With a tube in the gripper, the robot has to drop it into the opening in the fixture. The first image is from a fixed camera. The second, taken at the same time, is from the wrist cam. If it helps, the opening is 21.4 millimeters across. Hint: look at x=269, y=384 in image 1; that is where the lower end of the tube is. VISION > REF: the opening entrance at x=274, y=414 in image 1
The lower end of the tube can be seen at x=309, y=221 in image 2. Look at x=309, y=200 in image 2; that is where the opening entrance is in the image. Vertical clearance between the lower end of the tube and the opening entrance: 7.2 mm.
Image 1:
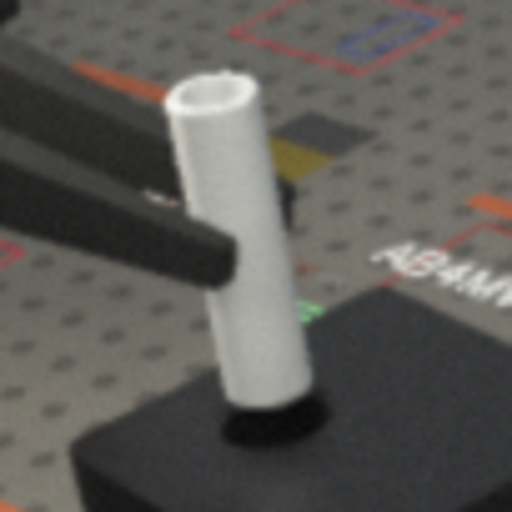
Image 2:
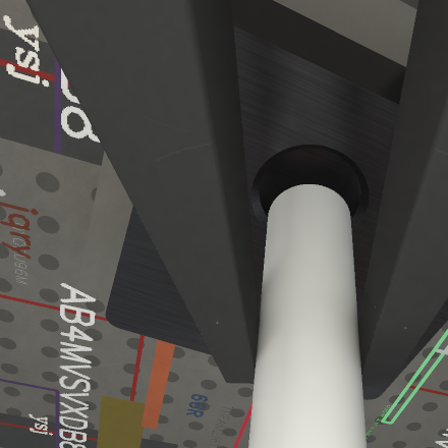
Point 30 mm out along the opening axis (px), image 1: x=248, y=283
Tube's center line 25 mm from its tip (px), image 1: x=247, y=273
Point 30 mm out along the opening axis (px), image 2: x=308, y=297
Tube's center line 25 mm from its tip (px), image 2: x=308, y=306
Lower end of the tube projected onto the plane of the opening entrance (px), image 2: x=309, y=200
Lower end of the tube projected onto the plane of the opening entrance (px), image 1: x=275, y=415
